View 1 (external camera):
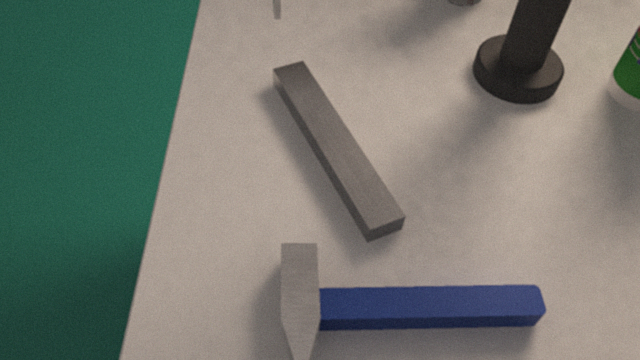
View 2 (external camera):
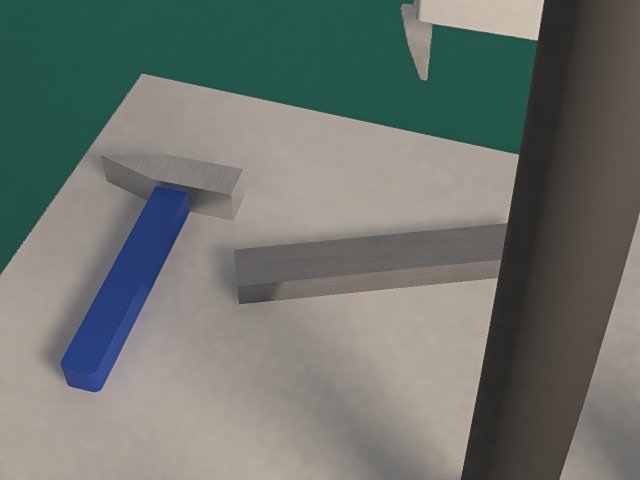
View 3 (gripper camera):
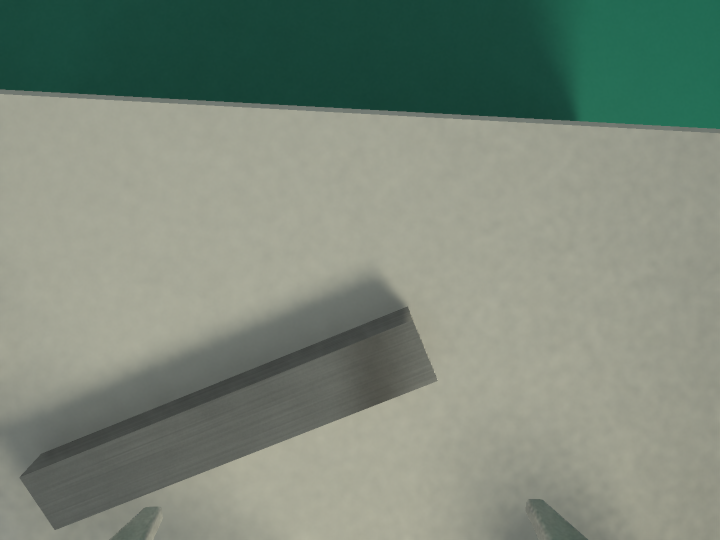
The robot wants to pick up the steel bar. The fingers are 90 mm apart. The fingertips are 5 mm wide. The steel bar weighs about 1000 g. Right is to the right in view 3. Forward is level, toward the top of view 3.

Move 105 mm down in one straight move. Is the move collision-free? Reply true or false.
true

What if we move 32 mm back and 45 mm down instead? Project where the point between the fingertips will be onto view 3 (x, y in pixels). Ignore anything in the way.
(345, 498)

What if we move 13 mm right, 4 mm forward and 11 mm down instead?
(395, 468)

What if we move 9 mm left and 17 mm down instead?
(311, 468)

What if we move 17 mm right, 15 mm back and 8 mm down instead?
(407, 536)

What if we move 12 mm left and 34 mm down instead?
(307, 434)
